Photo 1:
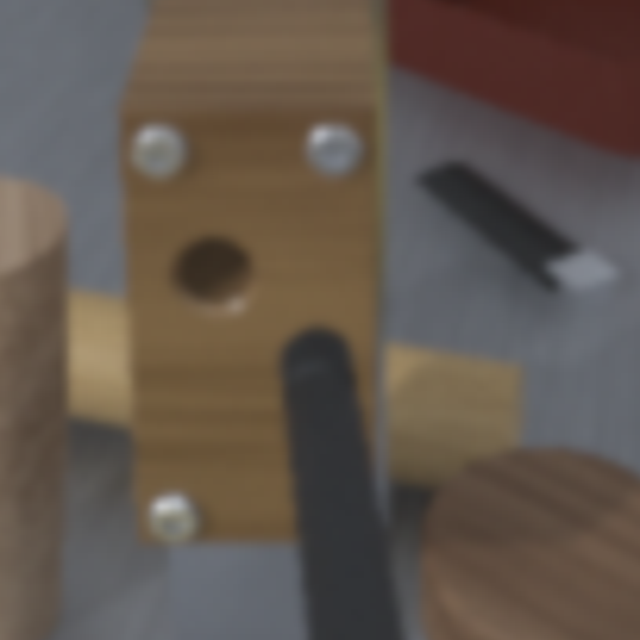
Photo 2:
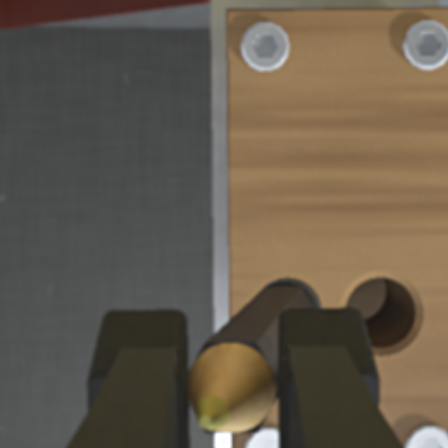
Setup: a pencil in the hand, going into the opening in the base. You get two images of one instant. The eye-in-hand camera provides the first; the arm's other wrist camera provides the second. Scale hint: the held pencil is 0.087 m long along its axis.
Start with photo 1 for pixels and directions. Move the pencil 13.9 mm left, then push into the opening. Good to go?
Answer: No. Swing the pencil's back end 6° left, pivoting on its leading end. Then make that move, and push it straight in.
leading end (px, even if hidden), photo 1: (315, 354)
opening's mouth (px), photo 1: (214, 276)
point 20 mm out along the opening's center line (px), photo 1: (199, 372)
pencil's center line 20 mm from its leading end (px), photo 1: (331, 466)
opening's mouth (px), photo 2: (381, 313)
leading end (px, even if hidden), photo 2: (288, 311)
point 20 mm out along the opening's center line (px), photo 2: (396, 327)
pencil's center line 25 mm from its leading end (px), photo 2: (272, 332)
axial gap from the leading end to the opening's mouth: 14.3 mm
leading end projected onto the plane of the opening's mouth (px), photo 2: (284, 302)
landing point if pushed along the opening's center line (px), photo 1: (317, 287)

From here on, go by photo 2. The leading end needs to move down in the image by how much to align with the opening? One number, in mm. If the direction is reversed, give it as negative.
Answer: 1.6

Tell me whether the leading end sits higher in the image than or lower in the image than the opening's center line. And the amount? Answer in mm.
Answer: 1.6 mm higher
